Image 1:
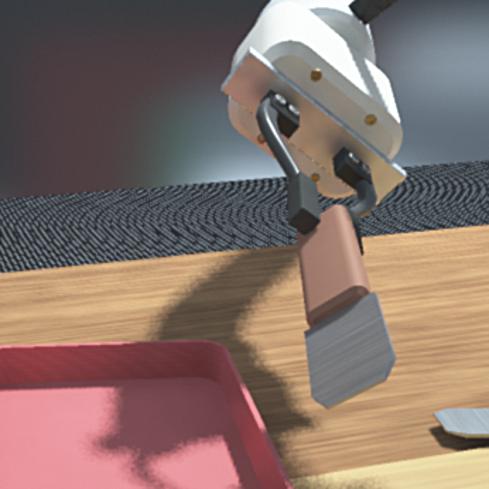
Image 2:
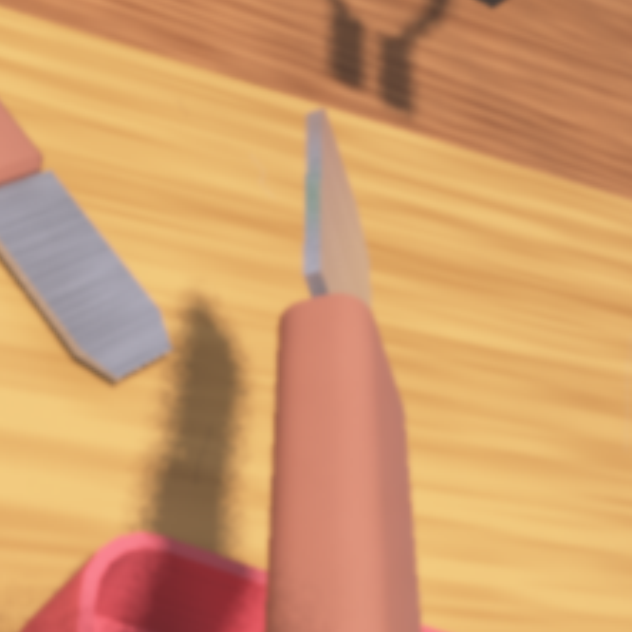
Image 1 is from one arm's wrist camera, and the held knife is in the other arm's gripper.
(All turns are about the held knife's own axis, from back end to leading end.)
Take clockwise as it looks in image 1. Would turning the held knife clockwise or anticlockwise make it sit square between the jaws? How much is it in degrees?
anticlockwise, 15.7 degrees
